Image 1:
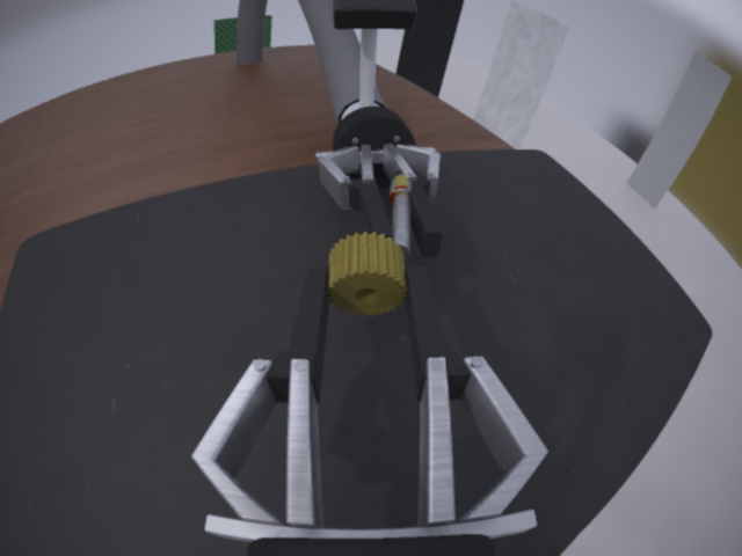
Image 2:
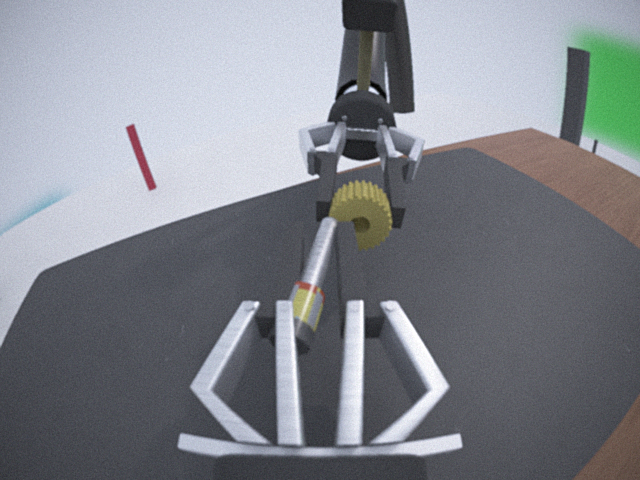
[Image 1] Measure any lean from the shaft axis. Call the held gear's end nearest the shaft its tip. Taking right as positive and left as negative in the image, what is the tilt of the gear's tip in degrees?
-7°
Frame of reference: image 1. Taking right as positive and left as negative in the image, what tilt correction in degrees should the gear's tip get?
7°
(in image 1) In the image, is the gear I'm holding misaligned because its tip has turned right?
No
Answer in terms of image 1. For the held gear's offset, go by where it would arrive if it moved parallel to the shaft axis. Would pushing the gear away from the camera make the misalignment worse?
Yes
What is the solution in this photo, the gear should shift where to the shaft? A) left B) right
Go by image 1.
B
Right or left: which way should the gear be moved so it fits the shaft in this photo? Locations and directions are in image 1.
right
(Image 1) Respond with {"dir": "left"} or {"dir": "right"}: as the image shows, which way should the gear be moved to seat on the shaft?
{"dir": "right"}
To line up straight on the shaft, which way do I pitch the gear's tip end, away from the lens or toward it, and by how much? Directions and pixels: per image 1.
Away from the lens, 7°
